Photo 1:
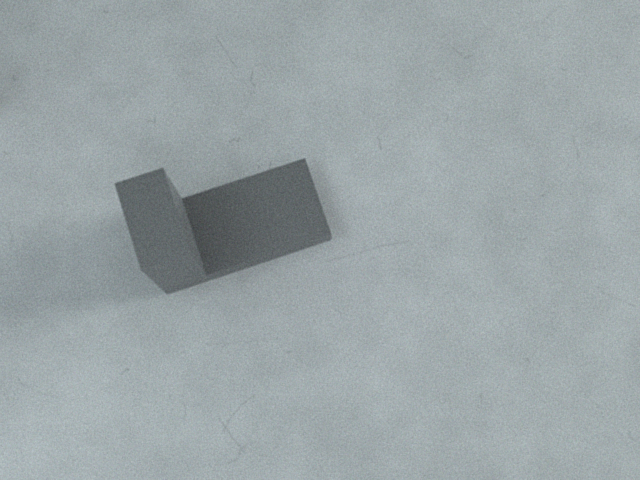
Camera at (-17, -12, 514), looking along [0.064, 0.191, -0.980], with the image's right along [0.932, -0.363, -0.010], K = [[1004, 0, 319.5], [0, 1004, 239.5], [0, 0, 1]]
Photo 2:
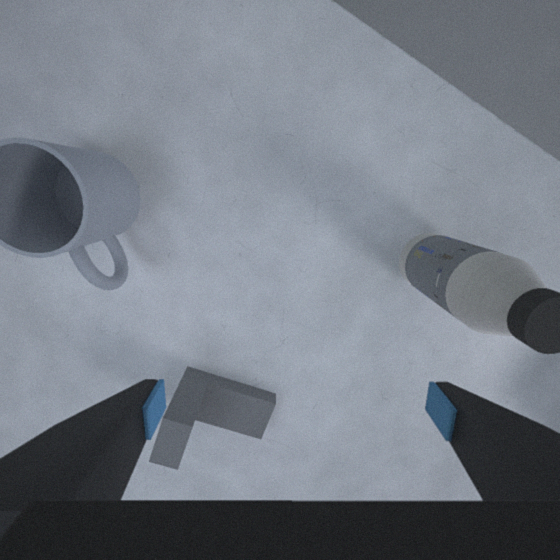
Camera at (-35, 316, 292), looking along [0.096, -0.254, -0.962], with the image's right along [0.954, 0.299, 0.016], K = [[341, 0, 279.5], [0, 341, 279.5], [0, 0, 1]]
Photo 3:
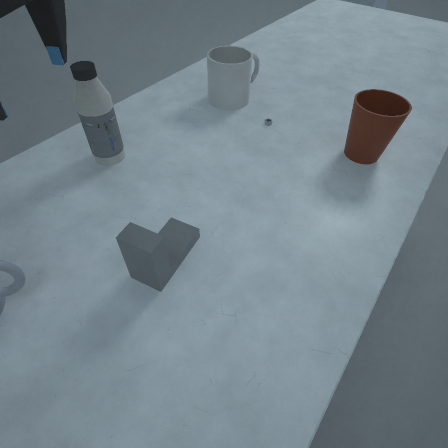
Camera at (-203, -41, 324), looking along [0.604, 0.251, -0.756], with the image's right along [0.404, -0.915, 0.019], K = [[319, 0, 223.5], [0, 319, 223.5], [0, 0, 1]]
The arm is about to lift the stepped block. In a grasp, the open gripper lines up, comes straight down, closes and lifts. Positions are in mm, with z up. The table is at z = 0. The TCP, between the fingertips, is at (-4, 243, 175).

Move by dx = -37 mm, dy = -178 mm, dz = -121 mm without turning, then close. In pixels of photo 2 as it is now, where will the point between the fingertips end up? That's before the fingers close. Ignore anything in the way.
(182, 472)

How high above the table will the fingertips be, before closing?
54 mm

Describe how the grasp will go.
The fingers miss it, and close on air.

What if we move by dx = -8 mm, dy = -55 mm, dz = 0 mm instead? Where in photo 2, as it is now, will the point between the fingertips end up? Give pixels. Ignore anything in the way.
(238, 495)

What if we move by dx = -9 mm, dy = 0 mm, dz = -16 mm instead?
(273, 367)
